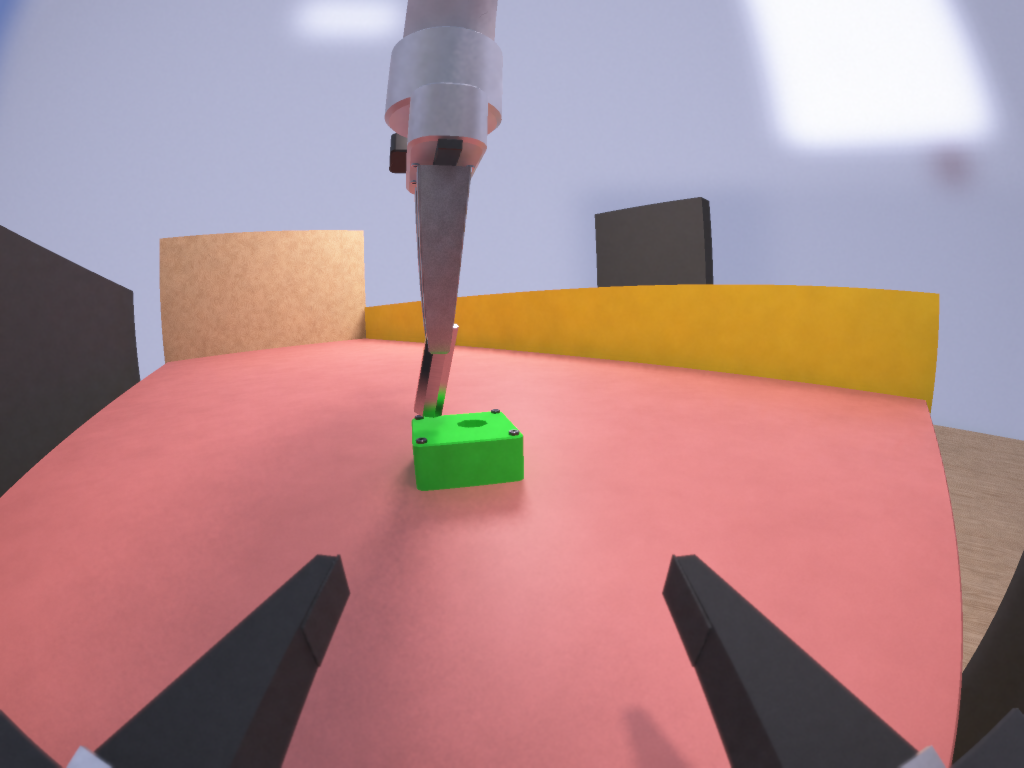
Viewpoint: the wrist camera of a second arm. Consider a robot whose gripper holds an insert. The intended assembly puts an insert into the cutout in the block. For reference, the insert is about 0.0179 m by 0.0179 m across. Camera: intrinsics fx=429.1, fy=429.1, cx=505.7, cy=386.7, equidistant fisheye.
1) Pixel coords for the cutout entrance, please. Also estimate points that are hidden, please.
(472, 423)
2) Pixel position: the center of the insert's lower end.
(427, 411)
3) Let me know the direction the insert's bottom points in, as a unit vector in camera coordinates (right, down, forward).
[-0.22, 0.93, 0.28]
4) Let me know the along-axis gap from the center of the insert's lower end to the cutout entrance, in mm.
10.0 mm
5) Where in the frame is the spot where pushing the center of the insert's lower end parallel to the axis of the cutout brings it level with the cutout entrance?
(428, 426)
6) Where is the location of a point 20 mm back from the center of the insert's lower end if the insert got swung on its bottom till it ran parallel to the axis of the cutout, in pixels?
(425, 380)
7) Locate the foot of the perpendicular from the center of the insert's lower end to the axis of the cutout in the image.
(471, 408)
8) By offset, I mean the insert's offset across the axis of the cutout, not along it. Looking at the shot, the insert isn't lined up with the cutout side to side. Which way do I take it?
Right
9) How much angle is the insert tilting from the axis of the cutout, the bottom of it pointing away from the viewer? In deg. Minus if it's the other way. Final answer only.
8
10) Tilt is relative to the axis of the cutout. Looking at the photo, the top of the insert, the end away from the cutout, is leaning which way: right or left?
right
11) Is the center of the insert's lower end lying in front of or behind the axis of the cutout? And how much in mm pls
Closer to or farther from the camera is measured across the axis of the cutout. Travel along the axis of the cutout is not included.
Hard to tell from this view: somewhere between 6.0 mm in front and 5.0 mm behind. I'd look again from closer, or from another side.
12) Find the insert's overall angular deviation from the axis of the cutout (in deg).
16°
